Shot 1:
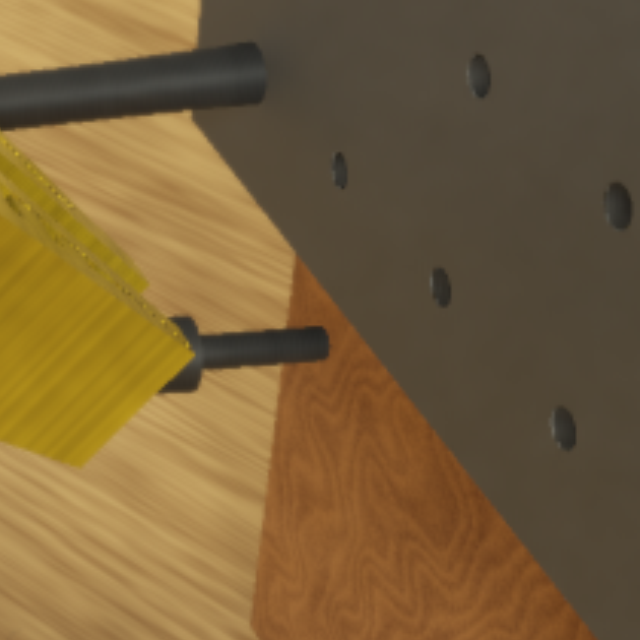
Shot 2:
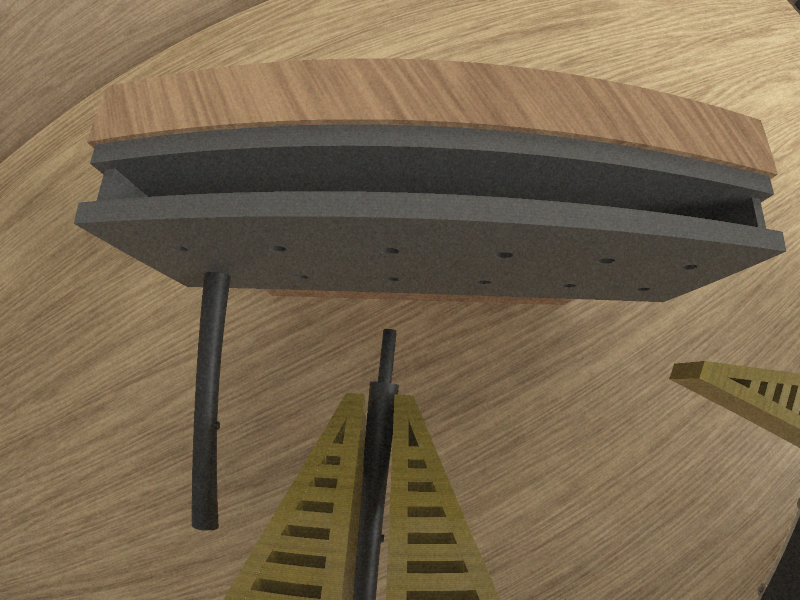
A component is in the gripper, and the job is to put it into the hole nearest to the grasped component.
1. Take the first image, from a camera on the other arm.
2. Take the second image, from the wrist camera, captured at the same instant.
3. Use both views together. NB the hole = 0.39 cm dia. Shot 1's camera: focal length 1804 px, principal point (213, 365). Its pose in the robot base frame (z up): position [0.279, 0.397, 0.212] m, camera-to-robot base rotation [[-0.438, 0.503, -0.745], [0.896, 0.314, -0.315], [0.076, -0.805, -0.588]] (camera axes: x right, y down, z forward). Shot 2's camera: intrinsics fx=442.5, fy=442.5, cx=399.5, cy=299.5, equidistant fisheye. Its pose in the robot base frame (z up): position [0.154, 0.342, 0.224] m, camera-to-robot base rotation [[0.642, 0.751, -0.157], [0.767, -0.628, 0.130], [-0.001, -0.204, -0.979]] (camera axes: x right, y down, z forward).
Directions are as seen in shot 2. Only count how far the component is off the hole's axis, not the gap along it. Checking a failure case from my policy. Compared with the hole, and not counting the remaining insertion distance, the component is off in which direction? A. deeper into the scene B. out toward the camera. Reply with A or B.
A

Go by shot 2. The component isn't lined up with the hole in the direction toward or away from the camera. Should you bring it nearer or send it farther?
Nearer

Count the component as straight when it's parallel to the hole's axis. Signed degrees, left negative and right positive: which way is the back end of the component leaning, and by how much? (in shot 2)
-4°

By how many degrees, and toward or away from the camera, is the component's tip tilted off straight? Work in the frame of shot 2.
4 degrees, away from the camera.

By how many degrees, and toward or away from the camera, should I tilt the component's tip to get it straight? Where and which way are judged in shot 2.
4 degrees, toward the camera.
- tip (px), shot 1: (323, 343)
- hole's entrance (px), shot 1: (440, 287)
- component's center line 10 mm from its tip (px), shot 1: (228, 350)
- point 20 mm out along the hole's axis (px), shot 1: (256, 318)
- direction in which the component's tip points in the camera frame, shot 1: [0.94, -0.07, 0.33]
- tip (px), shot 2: (390, 330)
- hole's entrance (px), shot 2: (391, 279)
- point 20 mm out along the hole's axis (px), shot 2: (388, 358)
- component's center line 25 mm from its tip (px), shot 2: (379, 426)
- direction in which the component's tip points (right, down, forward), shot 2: [0.10, -0.96, 0.27]
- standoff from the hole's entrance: 12 mm
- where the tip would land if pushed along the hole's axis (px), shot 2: (391, 283)
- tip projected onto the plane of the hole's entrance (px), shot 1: (434, 323)

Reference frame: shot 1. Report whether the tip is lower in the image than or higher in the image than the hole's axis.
lower

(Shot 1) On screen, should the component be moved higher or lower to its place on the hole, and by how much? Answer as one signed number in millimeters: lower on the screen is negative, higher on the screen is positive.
+3 mm
